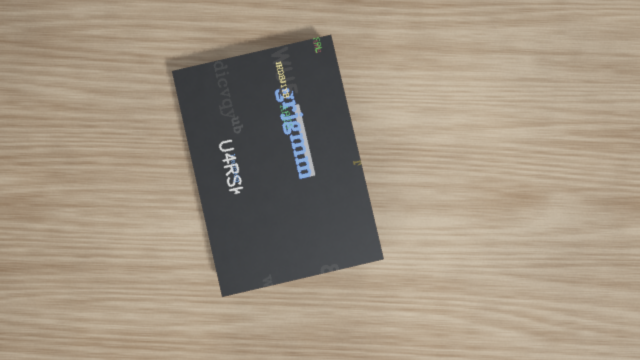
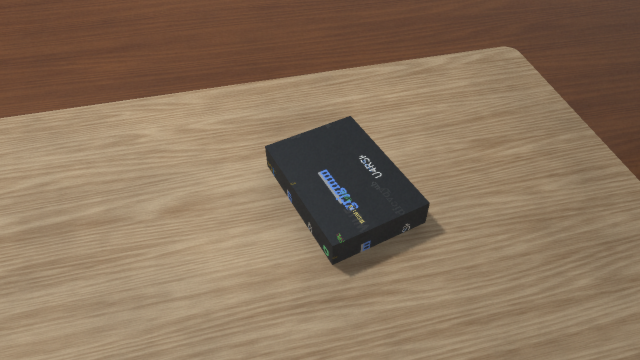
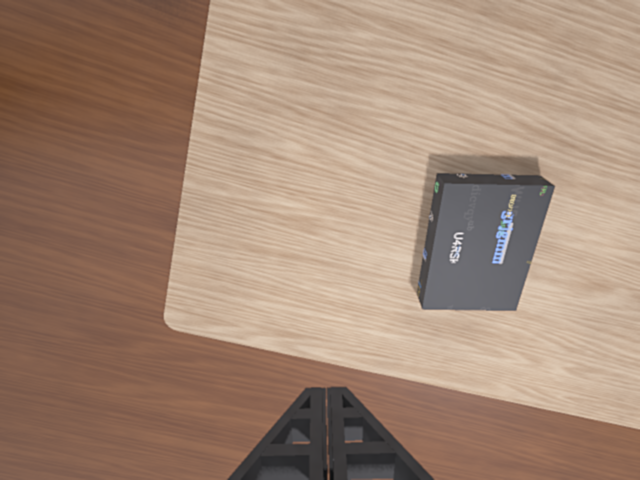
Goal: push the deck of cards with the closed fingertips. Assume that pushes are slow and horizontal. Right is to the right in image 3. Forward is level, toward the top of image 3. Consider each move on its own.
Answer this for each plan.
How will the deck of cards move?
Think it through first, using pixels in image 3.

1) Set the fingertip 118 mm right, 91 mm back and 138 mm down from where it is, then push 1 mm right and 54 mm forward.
Center of mass: (478, 245)
Path: (491, 326) to (510, 259)
Looking along the push, its line passes 24 mm right of the center of mass.
Pushing on the right turns it counterclockwise.
Answer: It slides, and turns counterclockwise by about 15° (seen from above).

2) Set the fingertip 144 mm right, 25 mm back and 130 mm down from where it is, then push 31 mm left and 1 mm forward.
Center of mass: (478, 245)
Path: (561, 250) to (510, 249)
The line of the push goes through the center of mass.
That leaves almost no lever to turn it.
Answer: It slides along with almost no turn.

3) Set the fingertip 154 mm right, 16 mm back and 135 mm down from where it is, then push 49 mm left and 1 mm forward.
Center of mass: (478, 245)
Path: (577, 233) to (497, 231)
Looking along the push, its line passes 9 mm right of the center of mass.
Pushing on the right turns it counterclockwise.
Answer: It slides, and turns counterclockwise by about 10° (seen from above).
